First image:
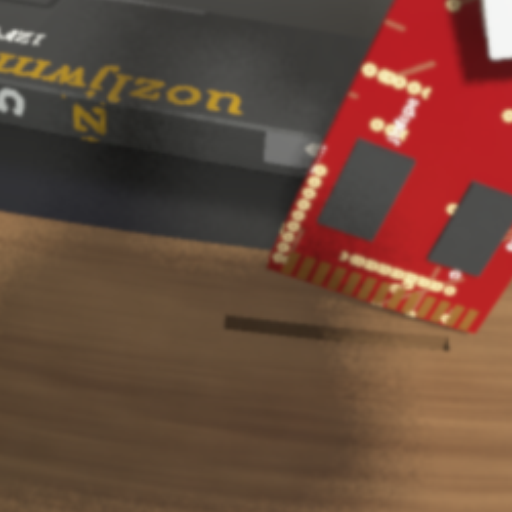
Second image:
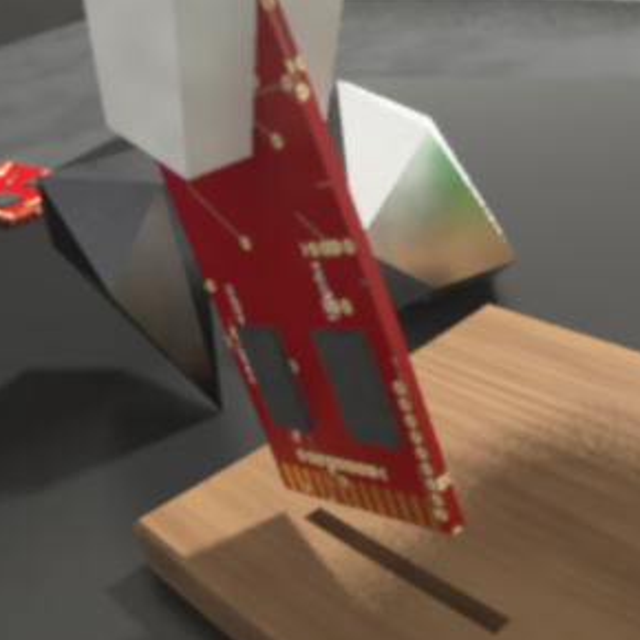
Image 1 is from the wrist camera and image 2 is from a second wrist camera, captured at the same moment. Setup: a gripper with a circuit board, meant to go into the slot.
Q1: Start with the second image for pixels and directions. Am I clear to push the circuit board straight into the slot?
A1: Not yet. Swing the circuit board's top 11.1° right and 11.5° closer to the camera, pivoting on its tip. Shift the circuit board 2.7 mm right and 2.9 mm closer to the camera. Then push it straight in.

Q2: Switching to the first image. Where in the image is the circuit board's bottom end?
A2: (373, 300)

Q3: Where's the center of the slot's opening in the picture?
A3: (337, 334)

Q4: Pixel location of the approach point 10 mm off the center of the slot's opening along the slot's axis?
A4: (344, 278)

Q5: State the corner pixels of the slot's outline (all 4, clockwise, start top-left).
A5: (225, 314), (448, 336), (449, 351), (223, 328)

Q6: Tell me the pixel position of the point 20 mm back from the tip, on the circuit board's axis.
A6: (442, 180)

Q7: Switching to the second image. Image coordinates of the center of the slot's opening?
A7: (399, 566)

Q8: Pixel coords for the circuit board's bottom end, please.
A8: (367, 507)

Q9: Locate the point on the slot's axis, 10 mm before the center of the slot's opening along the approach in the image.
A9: (391, 495)

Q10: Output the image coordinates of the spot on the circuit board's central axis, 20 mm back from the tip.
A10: (304, 340)

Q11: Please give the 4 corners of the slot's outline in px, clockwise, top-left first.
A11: (303, 517), (319, 506), (512, 619), (495, 634)

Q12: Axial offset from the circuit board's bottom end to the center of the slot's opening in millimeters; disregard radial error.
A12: 6.5 mm

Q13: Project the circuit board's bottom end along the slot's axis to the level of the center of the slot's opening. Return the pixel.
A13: (373, 551)

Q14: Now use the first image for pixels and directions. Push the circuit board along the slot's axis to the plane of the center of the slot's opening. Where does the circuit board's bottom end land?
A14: (367, 336)

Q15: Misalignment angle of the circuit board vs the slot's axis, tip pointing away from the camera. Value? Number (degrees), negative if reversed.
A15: -2.9
